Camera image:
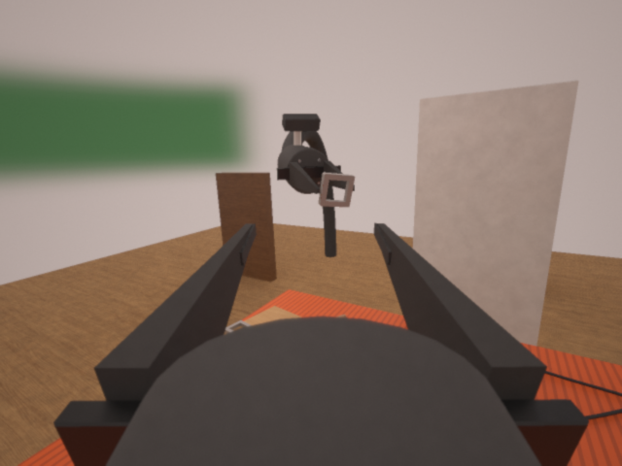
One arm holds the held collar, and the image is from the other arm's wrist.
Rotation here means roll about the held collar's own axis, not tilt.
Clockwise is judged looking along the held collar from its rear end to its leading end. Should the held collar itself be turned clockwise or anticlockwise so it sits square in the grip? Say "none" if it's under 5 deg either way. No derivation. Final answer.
clockwise
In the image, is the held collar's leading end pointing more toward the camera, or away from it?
toward
